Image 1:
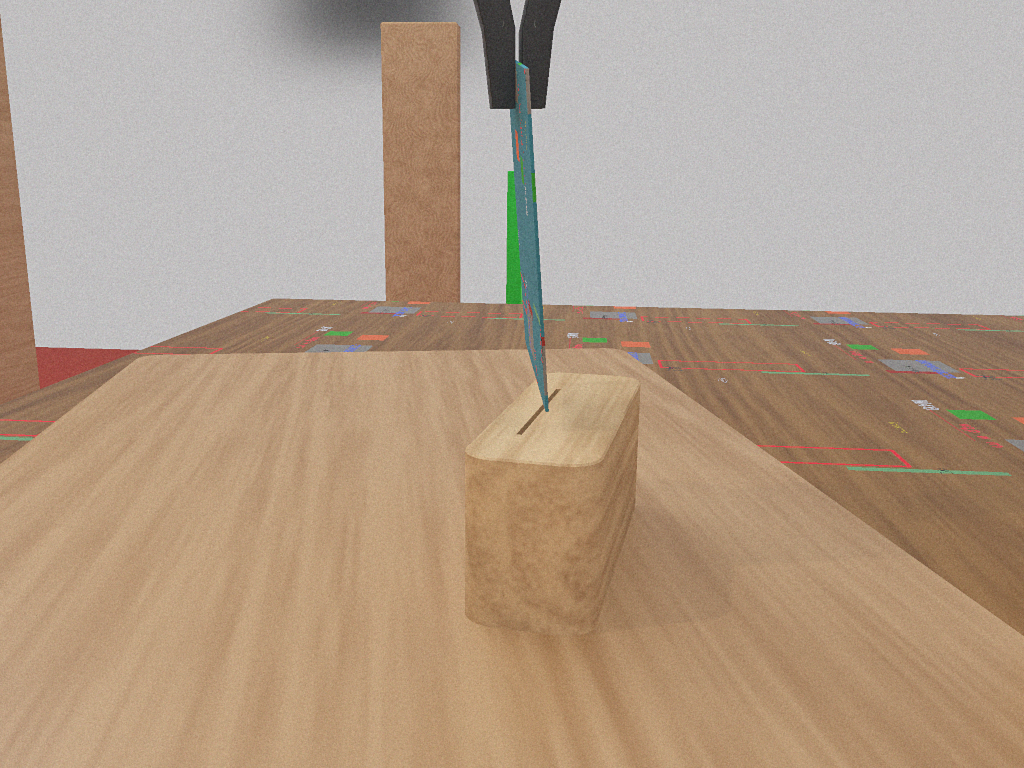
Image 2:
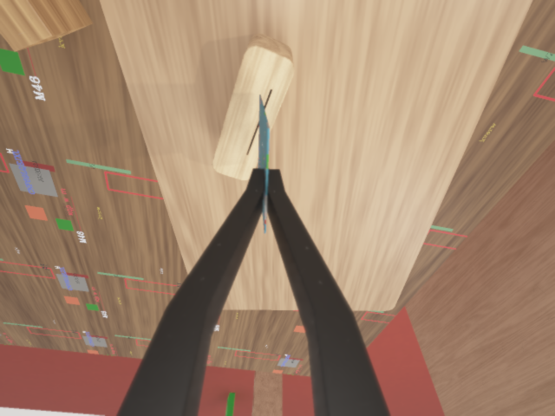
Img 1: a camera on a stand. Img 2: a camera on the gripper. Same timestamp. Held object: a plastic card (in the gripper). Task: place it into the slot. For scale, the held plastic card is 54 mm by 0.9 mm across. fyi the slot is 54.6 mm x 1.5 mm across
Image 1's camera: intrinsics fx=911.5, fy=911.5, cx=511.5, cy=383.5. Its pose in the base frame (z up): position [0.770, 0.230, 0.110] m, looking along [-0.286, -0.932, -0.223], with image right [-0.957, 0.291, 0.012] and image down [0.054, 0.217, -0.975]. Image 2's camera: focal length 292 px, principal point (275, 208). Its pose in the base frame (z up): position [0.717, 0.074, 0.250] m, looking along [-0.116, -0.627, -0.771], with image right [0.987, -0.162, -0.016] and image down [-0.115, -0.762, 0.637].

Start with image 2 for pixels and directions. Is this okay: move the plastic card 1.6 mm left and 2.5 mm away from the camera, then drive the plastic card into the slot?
No. That move goes the wrong way. Tilt the plastic card's back end 4 deg left and 10 deg away from the camera, pivoting on its tip. Turn it 18 deg clockwise, as seen from its back end. Shift the plastic card 1.6 mm left and 2.5 mm towards the camera. Then push it straight in.
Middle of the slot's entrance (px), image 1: (540, 409)
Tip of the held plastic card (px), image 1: (536, 374)
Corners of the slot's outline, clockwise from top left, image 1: (555, 389), (560, 389), (522, 433), (516, 433)
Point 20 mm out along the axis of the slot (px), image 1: (542, 341)
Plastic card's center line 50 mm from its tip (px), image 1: (525, 202)
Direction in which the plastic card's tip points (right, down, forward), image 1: [0.07, 0.92, 0.39]
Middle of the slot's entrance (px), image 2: (258, 124)
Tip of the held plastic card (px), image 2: (259, 134)
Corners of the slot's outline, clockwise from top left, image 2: (270, 90), (272, 91), (248, 154), (246, 153)
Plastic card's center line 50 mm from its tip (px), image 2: (262, 158)
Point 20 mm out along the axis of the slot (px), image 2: (256, 136)
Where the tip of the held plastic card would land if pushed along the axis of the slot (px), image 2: (260, 128)
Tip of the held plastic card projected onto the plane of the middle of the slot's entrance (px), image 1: (535, 407)

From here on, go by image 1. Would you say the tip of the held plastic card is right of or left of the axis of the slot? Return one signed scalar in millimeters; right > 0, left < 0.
-1.6

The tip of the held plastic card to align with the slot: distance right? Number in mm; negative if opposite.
1.6
